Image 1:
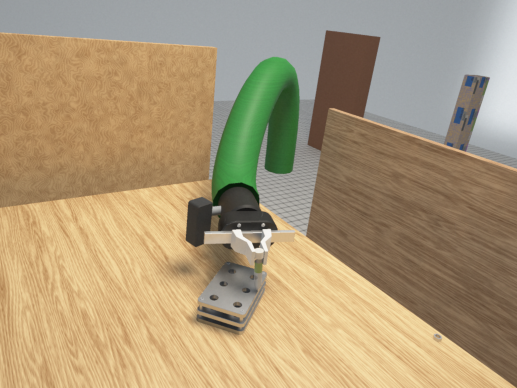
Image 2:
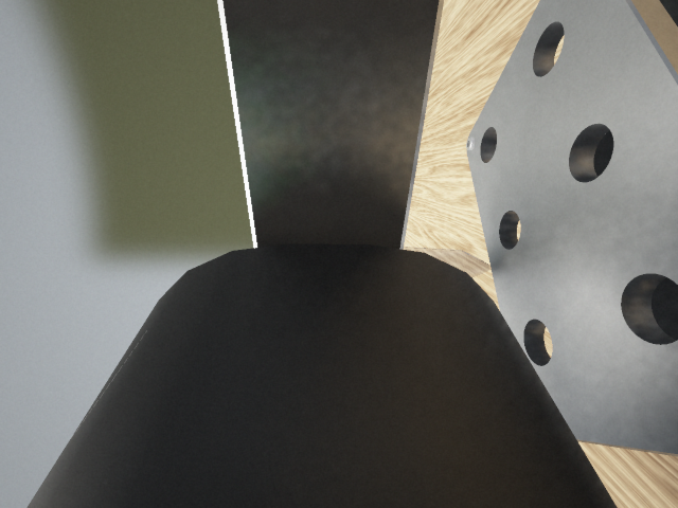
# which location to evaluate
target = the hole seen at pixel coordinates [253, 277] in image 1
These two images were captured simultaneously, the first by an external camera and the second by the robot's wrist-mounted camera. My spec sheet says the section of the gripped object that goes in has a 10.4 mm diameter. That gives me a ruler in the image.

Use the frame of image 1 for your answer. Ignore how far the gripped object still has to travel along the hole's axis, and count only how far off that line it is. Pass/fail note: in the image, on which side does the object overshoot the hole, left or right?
Right
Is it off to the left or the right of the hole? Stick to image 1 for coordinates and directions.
right
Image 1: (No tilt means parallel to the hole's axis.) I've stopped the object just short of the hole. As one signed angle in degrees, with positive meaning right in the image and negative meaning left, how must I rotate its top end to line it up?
5°
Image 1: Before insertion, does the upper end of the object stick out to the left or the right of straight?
left
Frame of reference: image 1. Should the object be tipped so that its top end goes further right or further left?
right
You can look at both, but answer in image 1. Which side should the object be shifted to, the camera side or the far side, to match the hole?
The far side, 28.5 mm.
